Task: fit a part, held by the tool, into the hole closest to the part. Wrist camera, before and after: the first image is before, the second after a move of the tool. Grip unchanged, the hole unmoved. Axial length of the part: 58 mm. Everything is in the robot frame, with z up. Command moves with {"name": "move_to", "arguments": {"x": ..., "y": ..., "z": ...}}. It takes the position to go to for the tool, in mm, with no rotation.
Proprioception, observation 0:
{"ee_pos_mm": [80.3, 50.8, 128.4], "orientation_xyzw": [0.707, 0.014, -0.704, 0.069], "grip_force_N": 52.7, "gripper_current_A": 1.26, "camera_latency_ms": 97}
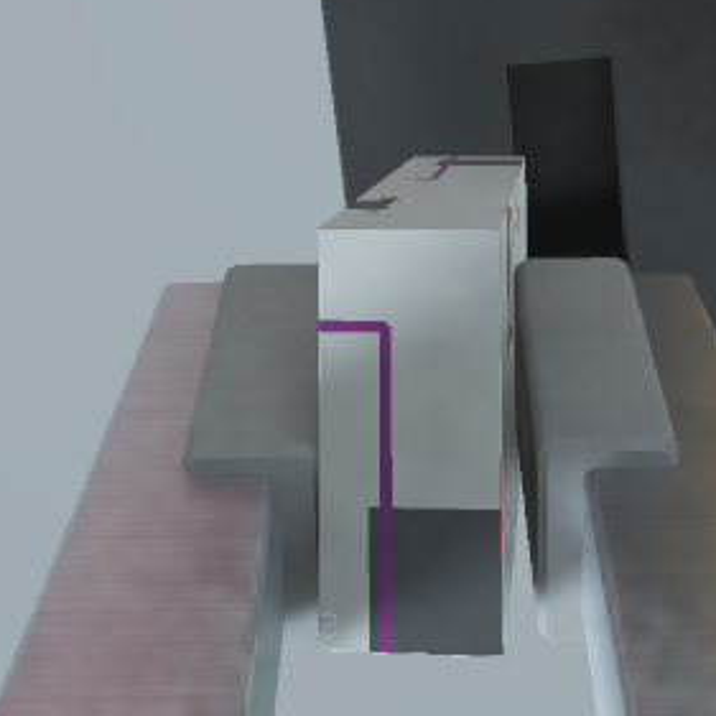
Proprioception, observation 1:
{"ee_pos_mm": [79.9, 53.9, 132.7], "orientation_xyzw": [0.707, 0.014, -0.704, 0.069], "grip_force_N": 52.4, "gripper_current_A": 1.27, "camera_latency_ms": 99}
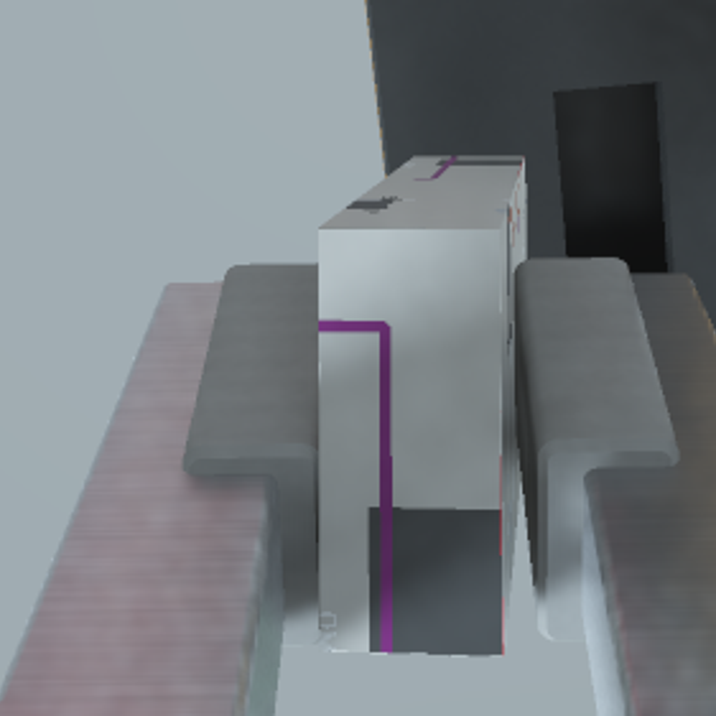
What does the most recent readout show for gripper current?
1.27 A
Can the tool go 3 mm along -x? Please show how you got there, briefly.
Now at [79.9, 53.9, 132.7]
Move by [-3.0, 0.0, 0.0]
x: 79.9 - 3.0 = 76.9
y: 53.9 + 0.0 = 53.9
z: 132.7 + 0.0 = 132.7
=> {"name": "move_to", "arguments": {"x": 76.9, "y": 53.9, "z": 132.7}}
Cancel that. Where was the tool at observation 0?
[80.3, 50.8, 128.4]
